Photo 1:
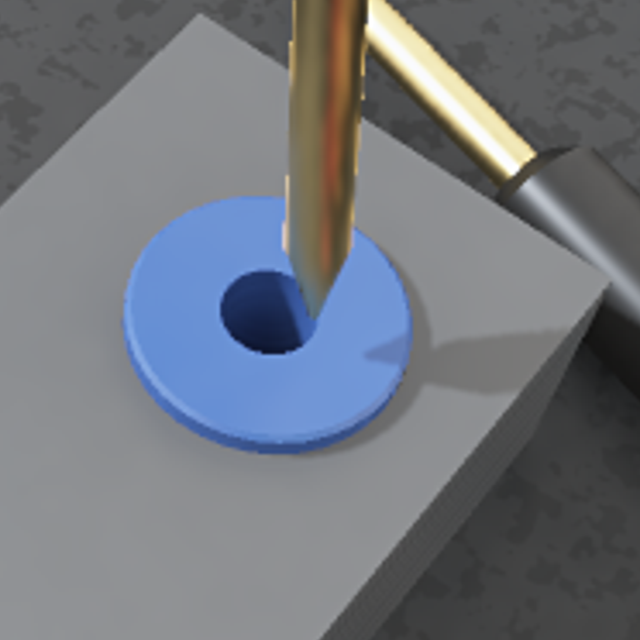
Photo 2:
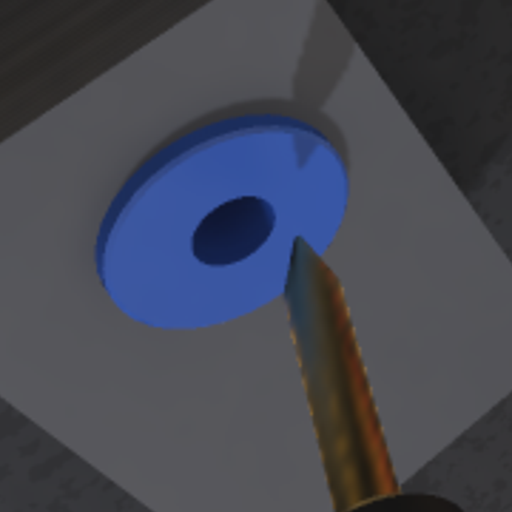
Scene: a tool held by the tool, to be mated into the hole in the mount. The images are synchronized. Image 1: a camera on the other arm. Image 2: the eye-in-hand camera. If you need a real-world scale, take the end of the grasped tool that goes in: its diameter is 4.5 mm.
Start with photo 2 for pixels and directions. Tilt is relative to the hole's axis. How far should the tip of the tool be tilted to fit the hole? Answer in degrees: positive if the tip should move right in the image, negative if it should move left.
-13°
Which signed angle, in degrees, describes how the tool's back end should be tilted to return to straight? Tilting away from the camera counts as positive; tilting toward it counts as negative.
+7°
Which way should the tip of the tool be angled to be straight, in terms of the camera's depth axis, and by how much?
Toward the camera, 7°
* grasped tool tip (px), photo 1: (313, 315)
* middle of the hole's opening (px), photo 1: (269, 312)
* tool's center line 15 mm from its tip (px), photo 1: (322, 151)
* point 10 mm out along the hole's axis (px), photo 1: (288, 236)
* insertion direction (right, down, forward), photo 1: [-0.02, 0.53, 0.85]
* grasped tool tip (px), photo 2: (298, 238)
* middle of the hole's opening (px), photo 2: (234, 231)
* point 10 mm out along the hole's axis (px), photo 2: (284, 303)
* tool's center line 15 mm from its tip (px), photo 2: (330, 363)
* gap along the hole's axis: 4.4 mm
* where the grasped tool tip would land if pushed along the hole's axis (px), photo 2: (275, 208)
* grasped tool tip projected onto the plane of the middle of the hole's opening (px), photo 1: (304, 347)
